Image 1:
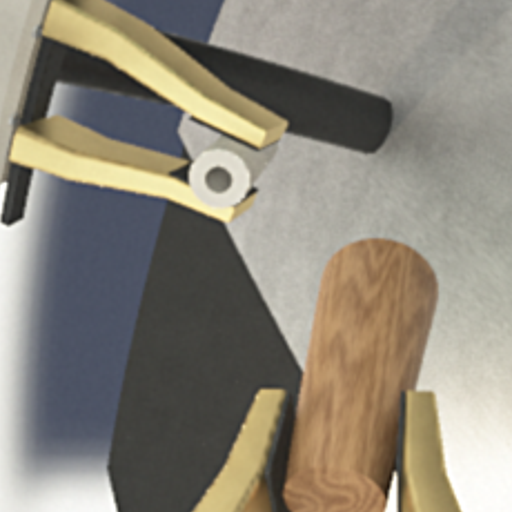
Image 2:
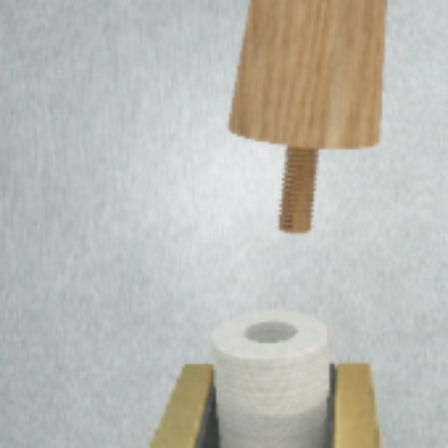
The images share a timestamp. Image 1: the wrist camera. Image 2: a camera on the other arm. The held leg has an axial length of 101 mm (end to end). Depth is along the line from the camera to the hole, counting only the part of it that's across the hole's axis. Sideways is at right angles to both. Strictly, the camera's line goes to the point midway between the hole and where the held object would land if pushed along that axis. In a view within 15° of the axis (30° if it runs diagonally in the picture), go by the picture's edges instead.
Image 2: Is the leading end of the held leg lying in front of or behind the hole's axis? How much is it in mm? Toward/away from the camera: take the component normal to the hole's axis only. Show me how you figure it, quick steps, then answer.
Image 2: leading end at (294, 229), hole at (270, 331)
Image 1: leading end at (388, 251), hole at (218, 179)
Let g be the gap along the axis, d the offset away from image 2's camera, and s the offset to the right in image 2
s ≈ 5.1 mm
In image 2 it looks 23.5 mm out along the axis: 0.92 g + 0.4 d - 0.01 s = 23.5
In image 1 it looks 54.0 mm across the axis (right is positive): 0.91 d + 0.42 s = 54.0
Solving: g = 0.8 mm, d = 57.0 mm
Answer: 57.0 mm behind
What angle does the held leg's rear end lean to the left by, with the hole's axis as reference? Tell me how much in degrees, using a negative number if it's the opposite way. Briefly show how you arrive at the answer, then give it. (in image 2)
Leading end at (294, 229)
50 mm back along its center line: (317, 13)
If it were straight, that would be at (293, 12)
The difference has a component of 24.2 px to the right
At about 4.73 px/mm, that's 24.2 / 4.73 = 5.1 mm
Its rear end leans asin(5.1 / 50) = 6° that way, so its leading end points to the left
Answer: -6
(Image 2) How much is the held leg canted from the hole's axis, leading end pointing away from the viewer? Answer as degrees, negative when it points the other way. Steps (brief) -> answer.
If it were straight, the held leg would be seen about 73° from end-on
It's seen about 72° from end-on
Its rear end leans 73 - 72 = 1° toward the viewer, so its leading end points away from the viewer
Answer: +1
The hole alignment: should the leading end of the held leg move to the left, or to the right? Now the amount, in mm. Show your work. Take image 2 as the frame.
Leading end at (294, 229), hole at (270, 331)
Gap along the axis ≈ 0.5 mm
Pushed straight in, it lands at (294, 231)
Its miss has a component of 25.7 px to the right
Scale that way ≈ 5.08 px/mm
Offset = 25.7 / 5.08 = 5.1 mm
Answer: 5.1 mm left
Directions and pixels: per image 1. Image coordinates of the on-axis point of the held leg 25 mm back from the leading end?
(378, 294)
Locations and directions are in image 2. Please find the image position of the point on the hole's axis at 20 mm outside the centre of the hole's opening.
(266, 215)
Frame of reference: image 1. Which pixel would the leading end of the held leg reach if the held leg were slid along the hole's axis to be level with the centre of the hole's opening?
(388, 251)
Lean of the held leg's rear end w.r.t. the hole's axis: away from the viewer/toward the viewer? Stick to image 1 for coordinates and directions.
Away
